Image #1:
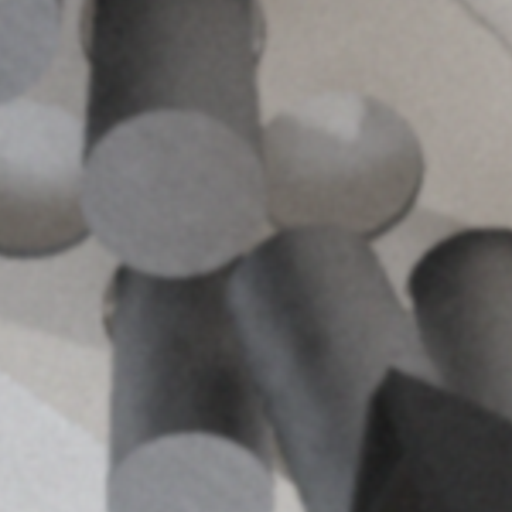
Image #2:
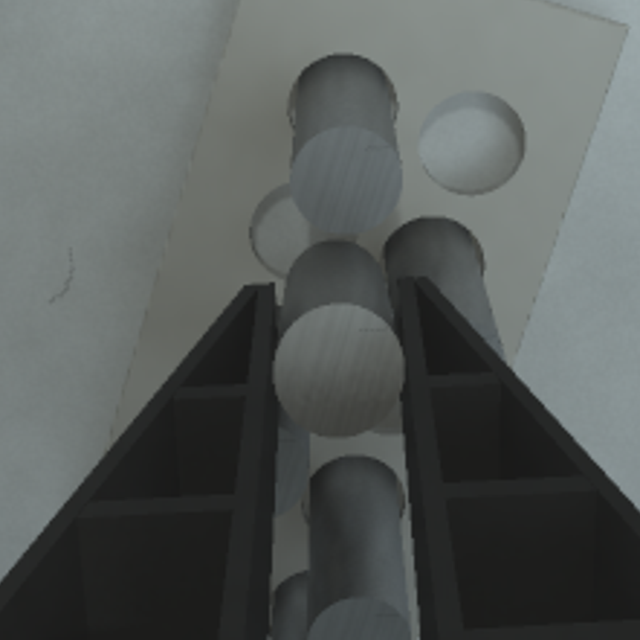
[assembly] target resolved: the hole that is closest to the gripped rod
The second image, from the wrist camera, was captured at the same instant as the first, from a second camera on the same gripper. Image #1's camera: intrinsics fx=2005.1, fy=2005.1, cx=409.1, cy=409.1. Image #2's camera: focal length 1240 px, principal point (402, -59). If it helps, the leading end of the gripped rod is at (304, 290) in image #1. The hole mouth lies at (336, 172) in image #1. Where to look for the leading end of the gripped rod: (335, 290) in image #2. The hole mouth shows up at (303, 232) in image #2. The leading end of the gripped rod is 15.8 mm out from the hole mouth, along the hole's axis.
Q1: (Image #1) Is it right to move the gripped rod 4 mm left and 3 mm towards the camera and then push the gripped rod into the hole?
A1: Not yet. That move goes the wrong way. Swing the gripped rod's rear end 11° left and 8° towards the camera, pivoting on its leading end. Move the gripped rod 4 mm right and 3 mm towards the camera. Then guide it straight in.
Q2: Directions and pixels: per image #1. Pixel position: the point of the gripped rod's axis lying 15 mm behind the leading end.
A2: (353, 399)
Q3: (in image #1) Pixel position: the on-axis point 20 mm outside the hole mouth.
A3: (353, 282)
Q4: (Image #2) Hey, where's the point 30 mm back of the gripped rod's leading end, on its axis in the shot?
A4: (338, 347)
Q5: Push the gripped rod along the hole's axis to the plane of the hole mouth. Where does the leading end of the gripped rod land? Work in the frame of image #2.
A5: (334, 244)
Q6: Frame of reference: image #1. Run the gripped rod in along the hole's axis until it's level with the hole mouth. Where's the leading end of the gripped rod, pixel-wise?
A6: (294, 203)
